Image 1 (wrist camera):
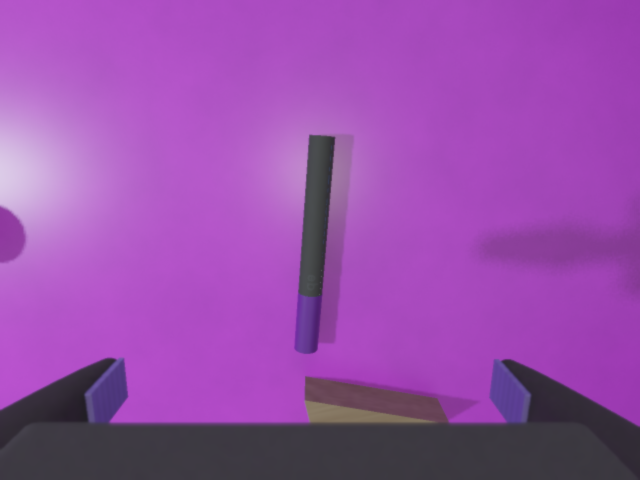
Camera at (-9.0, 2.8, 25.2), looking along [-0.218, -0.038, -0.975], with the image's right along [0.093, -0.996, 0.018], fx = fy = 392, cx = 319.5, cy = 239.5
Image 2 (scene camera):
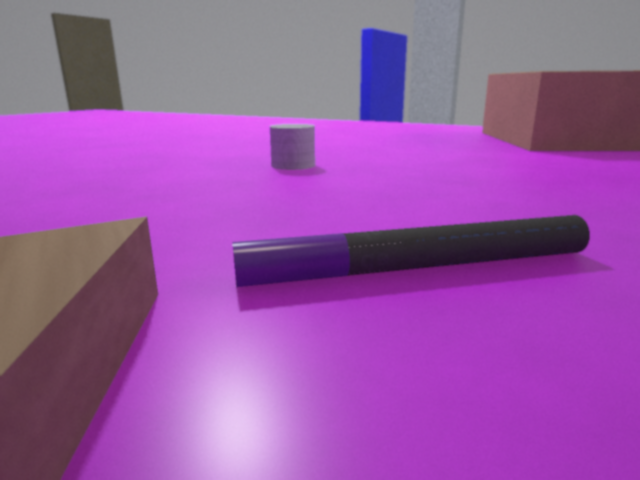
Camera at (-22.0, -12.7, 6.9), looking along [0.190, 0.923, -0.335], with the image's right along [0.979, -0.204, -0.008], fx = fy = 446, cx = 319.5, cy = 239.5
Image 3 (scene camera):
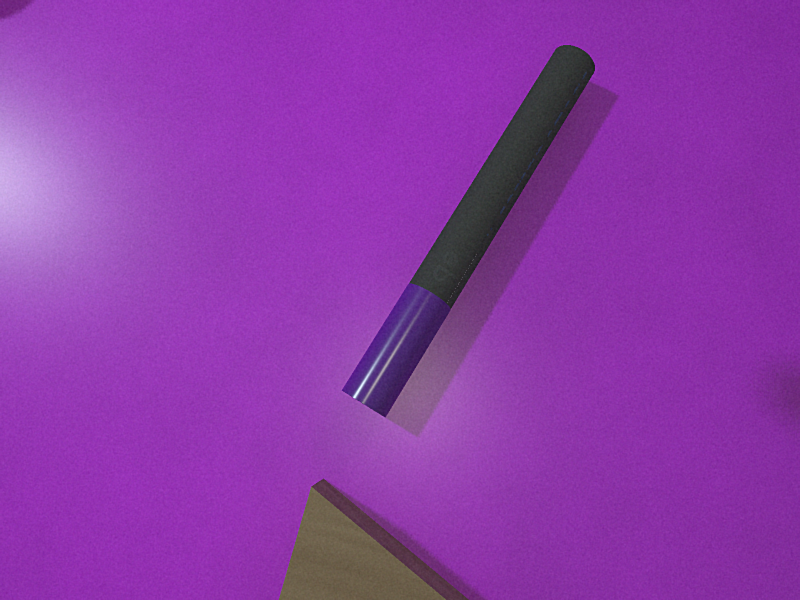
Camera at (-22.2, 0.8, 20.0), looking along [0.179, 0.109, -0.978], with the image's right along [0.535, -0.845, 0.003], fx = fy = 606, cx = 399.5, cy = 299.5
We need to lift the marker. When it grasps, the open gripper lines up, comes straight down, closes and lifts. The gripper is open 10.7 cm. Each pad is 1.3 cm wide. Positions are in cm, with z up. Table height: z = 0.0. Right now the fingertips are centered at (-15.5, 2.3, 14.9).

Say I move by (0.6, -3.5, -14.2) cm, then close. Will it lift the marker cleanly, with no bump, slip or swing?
Yes.
